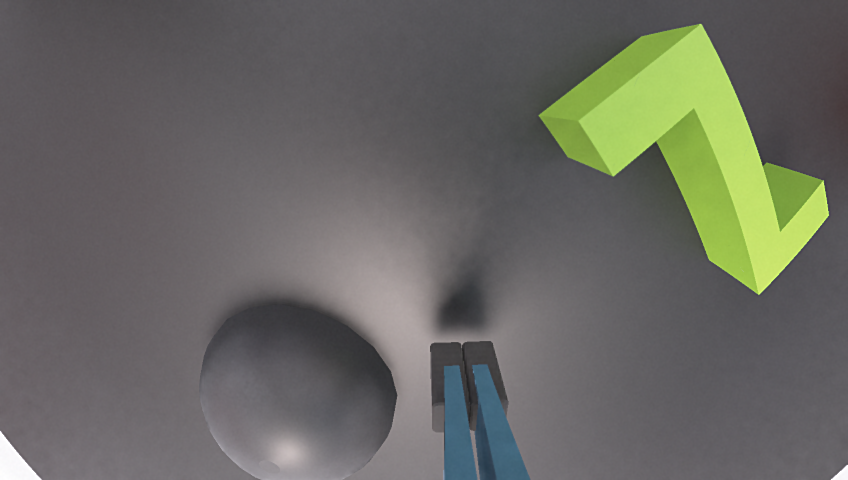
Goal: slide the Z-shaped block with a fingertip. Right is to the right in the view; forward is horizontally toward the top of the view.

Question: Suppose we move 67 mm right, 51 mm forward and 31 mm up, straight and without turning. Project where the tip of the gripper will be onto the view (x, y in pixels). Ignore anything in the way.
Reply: (772, 221)

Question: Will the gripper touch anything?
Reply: No

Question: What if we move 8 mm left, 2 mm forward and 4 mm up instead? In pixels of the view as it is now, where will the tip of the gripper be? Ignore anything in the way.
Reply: (434, 357)

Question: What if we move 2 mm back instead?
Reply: (460, 360)
